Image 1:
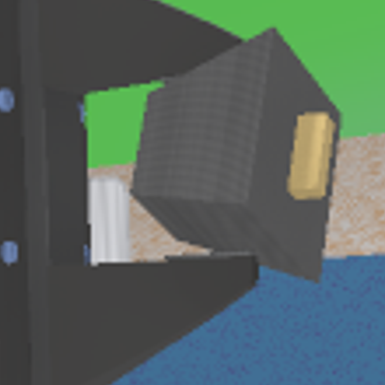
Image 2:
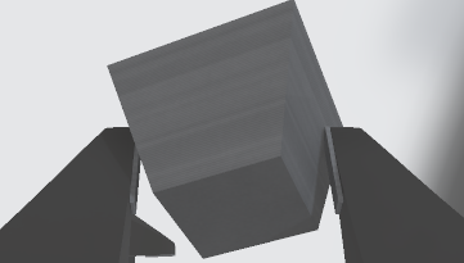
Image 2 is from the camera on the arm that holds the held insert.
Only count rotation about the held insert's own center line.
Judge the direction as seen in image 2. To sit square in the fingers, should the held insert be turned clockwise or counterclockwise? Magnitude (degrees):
Clockwise, 23°
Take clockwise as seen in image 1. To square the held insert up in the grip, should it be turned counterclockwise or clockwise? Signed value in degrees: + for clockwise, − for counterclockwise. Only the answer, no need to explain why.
-23
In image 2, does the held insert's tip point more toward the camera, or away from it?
Away
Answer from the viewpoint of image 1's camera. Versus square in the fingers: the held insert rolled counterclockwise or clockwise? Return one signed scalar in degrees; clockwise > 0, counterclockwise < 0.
23
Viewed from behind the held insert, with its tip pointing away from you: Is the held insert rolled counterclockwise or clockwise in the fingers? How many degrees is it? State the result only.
Counterclockwise, 23°
